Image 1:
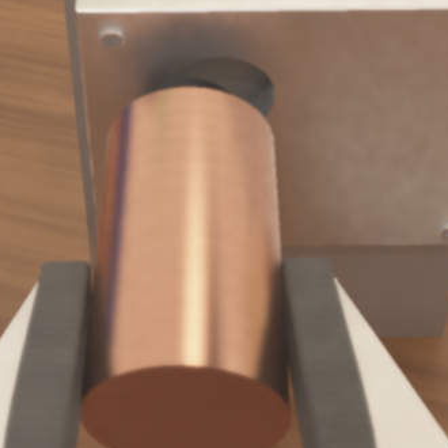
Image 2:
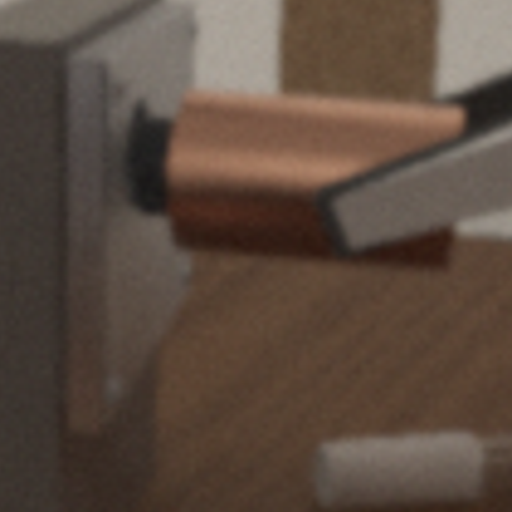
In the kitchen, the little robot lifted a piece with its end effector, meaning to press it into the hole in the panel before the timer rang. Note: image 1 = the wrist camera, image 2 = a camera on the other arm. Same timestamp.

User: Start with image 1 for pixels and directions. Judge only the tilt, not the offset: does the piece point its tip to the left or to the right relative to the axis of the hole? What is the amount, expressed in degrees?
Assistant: right, 2.0°
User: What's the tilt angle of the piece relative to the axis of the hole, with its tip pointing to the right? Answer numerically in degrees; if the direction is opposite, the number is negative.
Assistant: 2.0
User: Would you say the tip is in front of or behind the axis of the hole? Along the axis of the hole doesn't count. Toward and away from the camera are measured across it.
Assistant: behind
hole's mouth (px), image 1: [218, 97]
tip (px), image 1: [191, 112]
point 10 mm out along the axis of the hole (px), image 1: [221, 142]
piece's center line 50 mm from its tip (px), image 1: [185, 397]
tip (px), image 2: [145, 165]
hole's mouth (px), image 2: [138, 152]
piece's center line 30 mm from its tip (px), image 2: [320, 179]
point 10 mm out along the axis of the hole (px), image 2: [194, 156]
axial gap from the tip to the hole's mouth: 2 mm
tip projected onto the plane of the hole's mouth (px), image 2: [131, 164]
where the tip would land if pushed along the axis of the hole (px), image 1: [191, 101]
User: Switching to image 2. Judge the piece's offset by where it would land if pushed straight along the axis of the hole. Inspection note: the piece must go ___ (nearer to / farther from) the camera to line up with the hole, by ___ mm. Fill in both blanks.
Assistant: Farther from, 4 mm
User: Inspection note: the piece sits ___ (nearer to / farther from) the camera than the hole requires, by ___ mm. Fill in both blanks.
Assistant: Nearer to, 4 mm
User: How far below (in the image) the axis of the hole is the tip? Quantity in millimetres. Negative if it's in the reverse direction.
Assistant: 2
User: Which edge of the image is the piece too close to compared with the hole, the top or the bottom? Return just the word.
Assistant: bottom
